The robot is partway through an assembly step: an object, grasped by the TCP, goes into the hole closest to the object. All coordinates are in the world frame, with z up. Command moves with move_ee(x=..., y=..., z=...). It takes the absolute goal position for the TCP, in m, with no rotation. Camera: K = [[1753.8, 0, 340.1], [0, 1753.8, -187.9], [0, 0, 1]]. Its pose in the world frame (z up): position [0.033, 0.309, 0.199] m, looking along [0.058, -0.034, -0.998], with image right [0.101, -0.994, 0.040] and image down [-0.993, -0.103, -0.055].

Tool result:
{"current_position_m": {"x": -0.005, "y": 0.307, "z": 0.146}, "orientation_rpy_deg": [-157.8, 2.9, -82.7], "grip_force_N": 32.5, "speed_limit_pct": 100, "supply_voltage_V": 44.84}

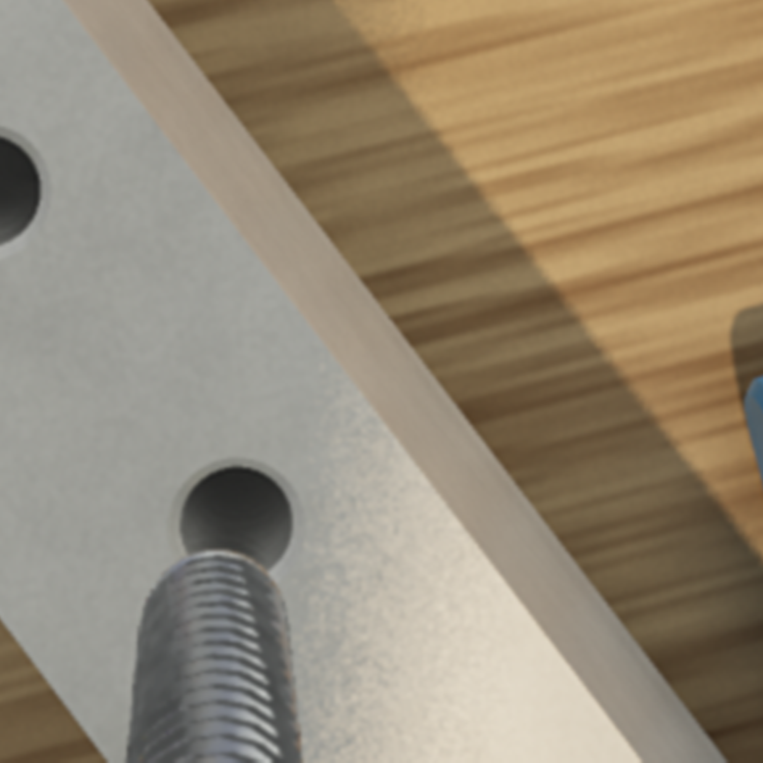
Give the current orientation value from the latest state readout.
[-157.8, 2.9, -82.7]
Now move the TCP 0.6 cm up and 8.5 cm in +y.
move_ee(x=-0.005, y=0.392, z=0.152)
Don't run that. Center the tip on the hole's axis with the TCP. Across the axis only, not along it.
move_ee(x=-0.015, y=0.306, z=0.146)
